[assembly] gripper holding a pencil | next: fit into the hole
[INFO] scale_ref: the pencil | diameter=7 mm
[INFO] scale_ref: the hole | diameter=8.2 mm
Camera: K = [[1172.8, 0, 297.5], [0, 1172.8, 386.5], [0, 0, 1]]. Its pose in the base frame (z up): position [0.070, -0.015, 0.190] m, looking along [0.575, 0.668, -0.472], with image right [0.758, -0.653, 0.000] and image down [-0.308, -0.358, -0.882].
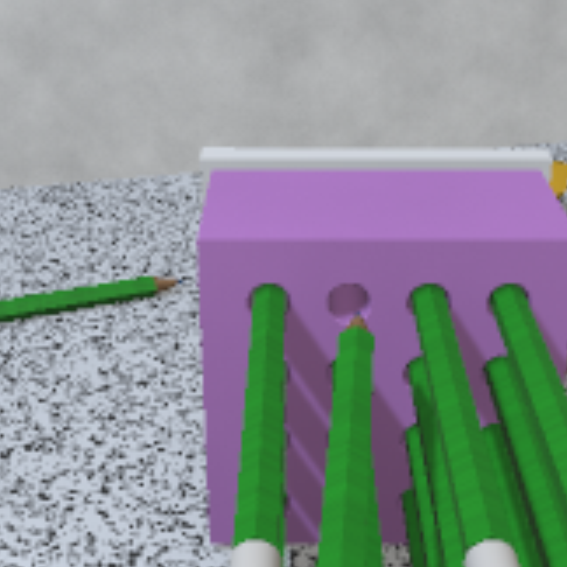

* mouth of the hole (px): (349, 304)
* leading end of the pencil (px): (358, 313)
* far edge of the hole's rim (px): (351, 322)
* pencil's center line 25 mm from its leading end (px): (353, 386)
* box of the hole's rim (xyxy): [328, 284, 369, 322]
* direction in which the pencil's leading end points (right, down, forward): [0.08, -0.53, 0.85]
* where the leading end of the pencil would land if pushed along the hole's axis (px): (354, 275)
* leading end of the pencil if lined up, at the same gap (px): (352, 344)
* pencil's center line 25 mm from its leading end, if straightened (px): (365, 378)
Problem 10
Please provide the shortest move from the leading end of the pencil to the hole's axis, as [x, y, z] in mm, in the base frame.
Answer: [-0.6, 0.5, -6.1]
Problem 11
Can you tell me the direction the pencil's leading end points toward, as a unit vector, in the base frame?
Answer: [0.71, 0.70, 0.07]
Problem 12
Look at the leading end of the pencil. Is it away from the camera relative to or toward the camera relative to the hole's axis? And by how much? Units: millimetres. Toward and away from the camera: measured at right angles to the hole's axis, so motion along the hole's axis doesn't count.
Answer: toward, 5.9 mm
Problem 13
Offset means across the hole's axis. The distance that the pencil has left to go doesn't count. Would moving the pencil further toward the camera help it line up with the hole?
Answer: No
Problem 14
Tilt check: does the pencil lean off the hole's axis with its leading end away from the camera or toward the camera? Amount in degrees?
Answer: toward, 3 degrees
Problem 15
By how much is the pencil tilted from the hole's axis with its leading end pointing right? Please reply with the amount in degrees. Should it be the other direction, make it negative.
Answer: 5
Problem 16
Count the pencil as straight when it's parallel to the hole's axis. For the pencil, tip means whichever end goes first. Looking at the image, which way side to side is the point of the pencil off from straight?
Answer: Right
